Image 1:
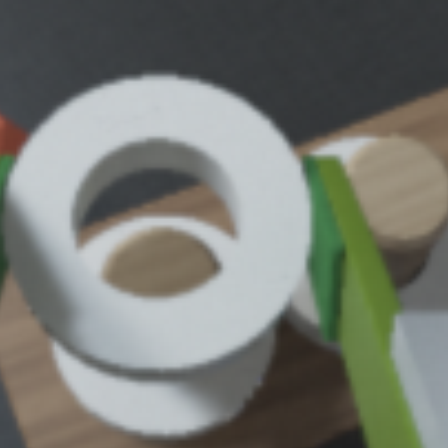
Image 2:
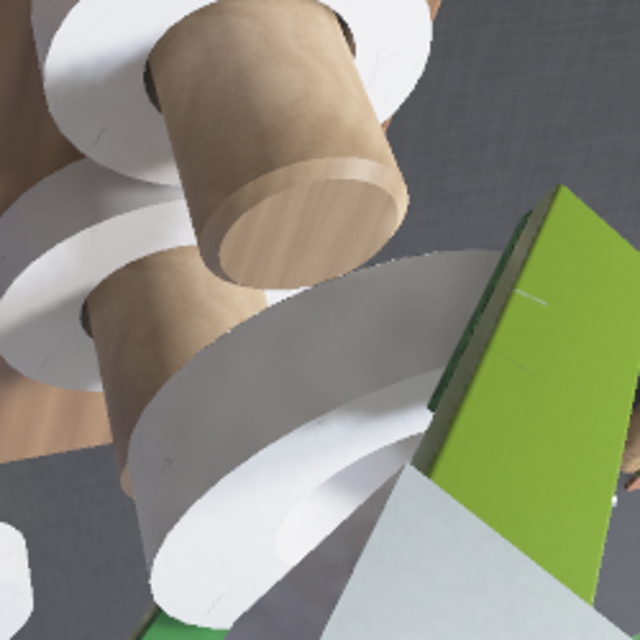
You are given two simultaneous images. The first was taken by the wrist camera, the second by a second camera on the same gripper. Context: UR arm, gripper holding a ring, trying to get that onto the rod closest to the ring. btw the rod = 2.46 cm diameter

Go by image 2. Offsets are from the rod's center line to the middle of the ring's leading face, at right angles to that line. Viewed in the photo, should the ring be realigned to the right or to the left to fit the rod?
Left
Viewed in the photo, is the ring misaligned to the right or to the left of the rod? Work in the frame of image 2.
Right
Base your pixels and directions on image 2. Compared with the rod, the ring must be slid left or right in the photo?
Left
